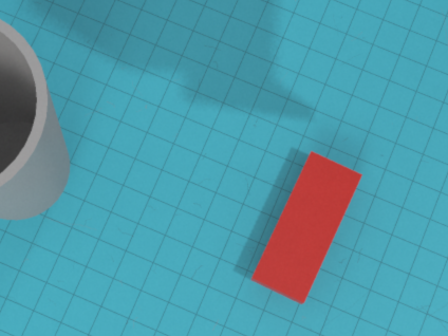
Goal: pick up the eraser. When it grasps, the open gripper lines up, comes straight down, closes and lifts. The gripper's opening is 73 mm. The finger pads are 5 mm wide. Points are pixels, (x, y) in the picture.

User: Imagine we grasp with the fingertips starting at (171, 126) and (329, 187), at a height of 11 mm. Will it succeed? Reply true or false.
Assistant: false
